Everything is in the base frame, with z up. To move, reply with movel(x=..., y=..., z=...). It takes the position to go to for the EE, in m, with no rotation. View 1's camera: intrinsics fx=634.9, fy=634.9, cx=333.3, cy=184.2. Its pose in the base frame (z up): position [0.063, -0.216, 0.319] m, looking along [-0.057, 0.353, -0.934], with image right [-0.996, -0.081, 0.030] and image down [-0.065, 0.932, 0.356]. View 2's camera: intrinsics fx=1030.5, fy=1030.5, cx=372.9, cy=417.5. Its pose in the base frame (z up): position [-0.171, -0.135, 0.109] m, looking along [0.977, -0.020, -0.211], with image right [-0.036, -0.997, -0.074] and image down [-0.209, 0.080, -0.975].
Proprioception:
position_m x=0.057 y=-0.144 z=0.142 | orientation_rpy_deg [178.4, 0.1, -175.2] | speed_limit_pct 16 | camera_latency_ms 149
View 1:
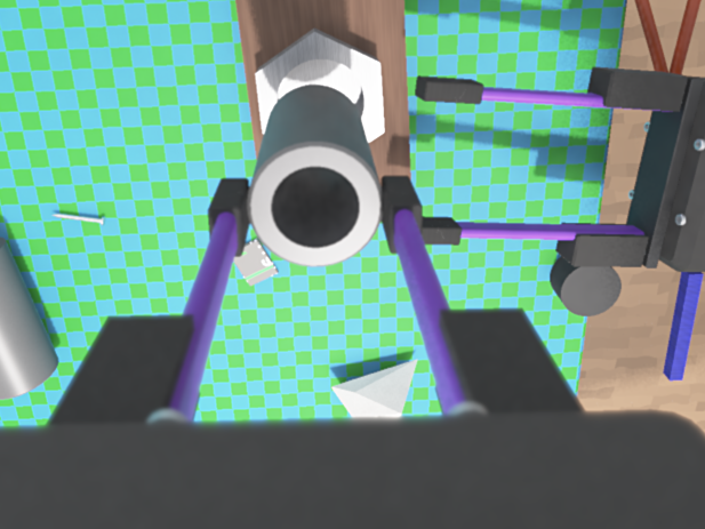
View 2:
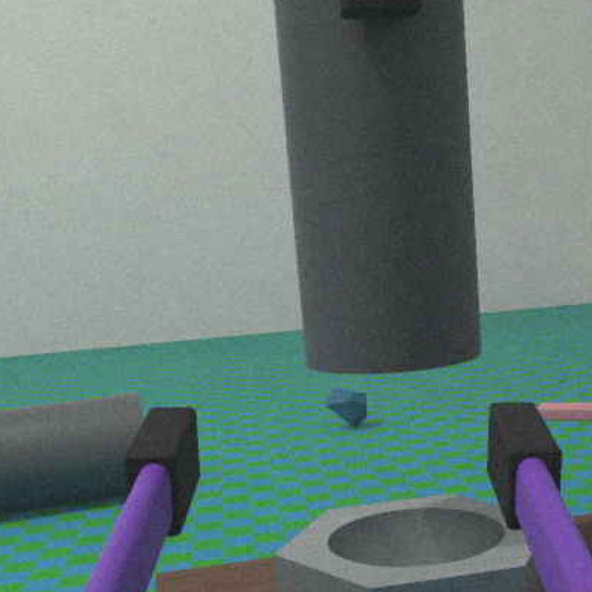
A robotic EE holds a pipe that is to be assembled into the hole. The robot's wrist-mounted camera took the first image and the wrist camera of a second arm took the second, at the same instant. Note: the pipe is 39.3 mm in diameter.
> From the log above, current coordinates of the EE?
x=0.057 y=-0.144 z=0.142
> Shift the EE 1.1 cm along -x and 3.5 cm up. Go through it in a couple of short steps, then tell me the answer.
Now at x=0.057 y=-0.144 z=0.142
Move by x=-0.011 y=0.000 z=0.035
x: 0.057 - 0.011 = 0.046
y: -0.144 + 0.000 = -0.144
z: 0.142 + 0.035 = 0.177
=> movel(x=0.046, y=-0.144, z=0.177)
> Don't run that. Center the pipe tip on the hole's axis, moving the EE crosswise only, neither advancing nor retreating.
movel(x=0.054, y=-0.146, z=0.142)
